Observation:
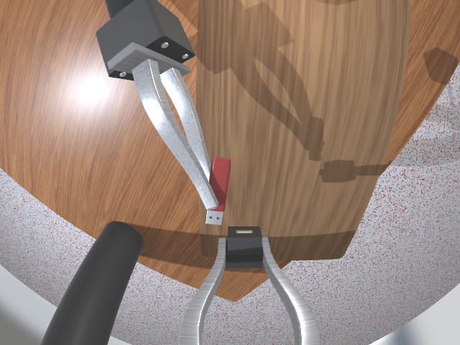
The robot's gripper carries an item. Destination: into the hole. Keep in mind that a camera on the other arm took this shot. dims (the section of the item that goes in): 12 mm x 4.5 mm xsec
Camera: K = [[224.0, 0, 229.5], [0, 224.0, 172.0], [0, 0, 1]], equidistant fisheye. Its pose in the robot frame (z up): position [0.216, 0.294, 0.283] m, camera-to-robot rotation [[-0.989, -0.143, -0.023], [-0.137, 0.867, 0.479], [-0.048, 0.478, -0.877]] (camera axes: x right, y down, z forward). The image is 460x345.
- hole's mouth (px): x=244, y=231
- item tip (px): x=213, y=223
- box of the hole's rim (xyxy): [235, 230, 252, 233]
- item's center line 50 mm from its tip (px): x=221, y=159
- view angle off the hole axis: 61.1°
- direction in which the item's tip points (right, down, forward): [-0.14, 0.96, 0.24]

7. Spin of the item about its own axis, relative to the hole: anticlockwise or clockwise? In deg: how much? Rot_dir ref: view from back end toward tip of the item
Unclear from this view: somewhere between 17.0° clockwise and 13.0° anticlockwise. I'd look again from closer, or from another side.

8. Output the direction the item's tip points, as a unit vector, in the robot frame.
[-0.01, 0.97, 0.26]

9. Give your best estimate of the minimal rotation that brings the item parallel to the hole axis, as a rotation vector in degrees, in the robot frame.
[0, -2, 8]

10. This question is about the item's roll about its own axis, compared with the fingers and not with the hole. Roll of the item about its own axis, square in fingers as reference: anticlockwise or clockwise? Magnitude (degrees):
Hard to tell from this view: somewhere between 9.0° anticlockwise and 39.0° anticlockwise. I'd look again from closer, or from another side.

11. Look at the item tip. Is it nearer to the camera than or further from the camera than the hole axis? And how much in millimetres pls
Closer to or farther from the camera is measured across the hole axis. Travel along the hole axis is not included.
further, 9 mm

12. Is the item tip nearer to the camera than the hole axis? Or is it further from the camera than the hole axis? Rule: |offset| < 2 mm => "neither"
further

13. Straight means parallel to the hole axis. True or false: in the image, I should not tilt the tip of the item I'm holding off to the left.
True

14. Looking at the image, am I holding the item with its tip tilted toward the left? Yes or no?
Yes

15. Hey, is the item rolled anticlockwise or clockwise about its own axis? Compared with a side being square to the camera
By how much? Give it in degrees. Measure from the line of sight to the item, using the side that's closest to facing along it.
Hard to tell from this view: somewhere between 6.0° clockwise and 24.0° anticlockwise. I'd look again from closer, or from another side.

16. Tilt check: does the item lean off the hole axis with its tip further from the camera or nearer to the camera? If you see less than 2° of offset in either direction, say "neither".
neither

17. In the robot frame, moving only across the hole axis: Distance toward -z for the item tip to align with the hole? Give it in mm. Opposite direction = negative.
-7

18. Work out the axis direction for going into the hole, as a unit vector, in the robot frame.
[-0.14, 0.96, 0.26]
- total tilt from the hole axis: 7.8°
